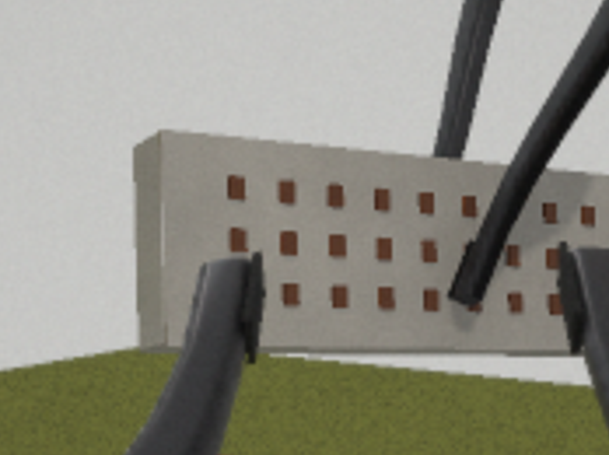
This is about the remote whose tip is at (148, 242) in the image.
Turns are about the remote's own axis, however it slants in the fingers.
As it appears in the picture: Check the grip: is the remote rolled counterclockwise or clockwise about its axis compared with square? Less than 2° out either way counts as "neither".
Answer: Counterclockwise
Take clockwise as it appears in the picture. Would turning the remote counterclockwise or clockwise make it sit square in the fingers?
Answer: Clockwise
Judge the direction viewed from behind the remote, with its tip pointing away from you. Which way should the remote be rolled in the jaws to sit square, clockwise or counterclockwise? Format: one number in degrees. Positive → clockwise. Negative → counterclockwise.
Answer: -17
